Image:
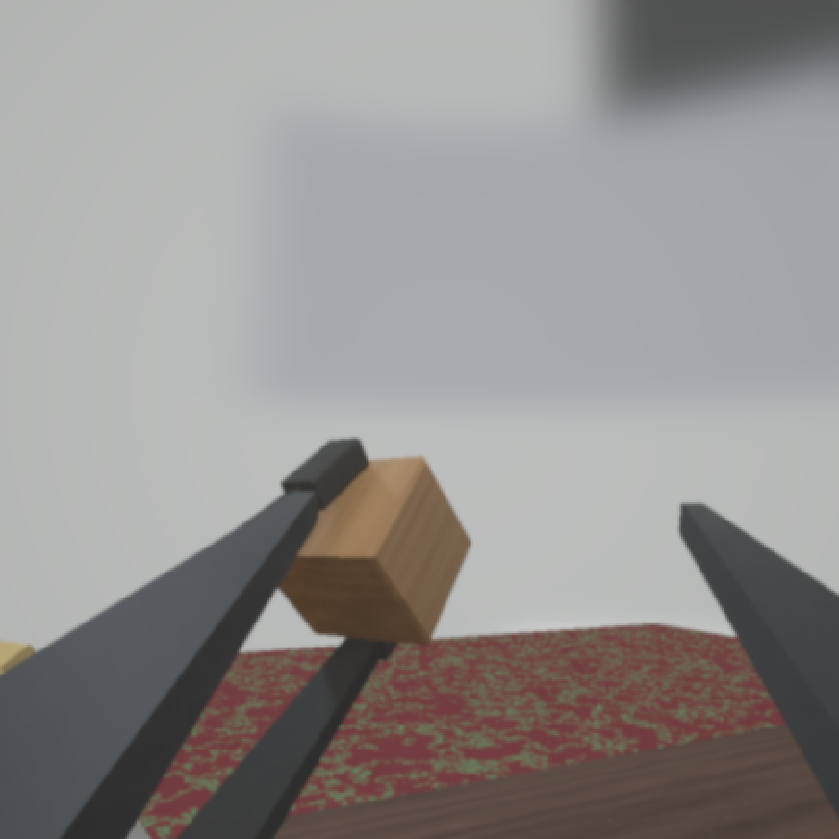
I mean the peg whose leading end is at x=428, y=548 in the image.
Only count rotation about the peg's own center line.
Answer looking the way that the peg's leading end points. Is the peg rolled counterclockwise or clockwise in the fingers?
Clockwise

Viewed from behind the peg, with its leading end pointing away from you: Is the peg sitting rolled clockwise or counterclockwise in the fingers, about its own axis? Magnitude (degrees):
Clockwise, 13°

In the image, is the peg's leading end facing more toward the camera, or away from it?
Toward

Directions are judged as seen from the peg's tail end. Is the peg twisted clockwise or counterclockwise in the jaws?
Clockwise
